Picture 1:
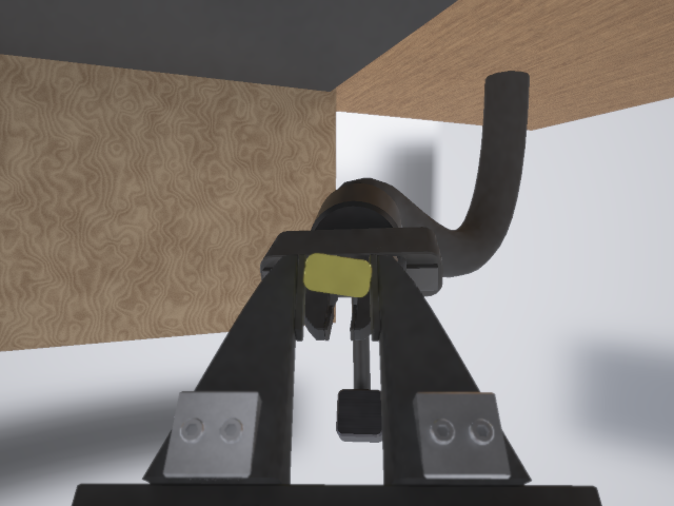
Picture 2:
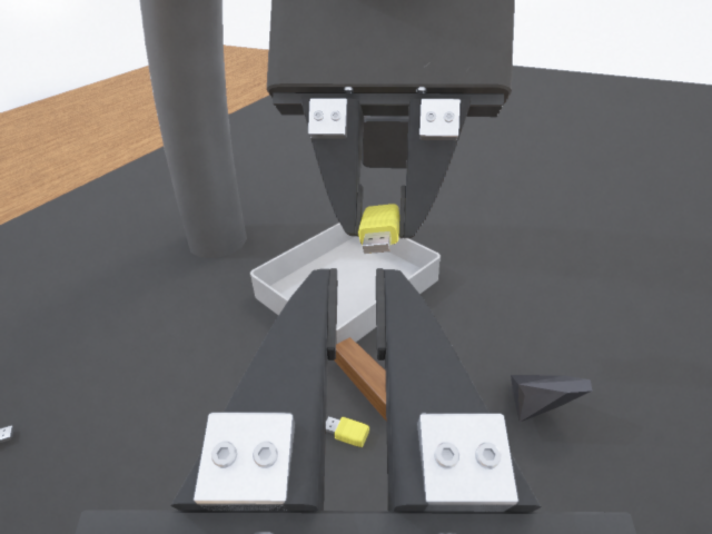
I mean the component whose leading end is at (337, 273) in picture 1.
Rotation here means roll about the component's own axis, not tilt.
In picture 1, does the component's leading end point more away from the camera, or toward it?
away
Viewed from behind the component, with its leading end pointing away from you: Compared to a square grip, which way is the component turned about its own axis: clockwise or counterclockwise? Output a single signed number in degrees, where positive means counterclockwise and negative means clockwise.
-8.6
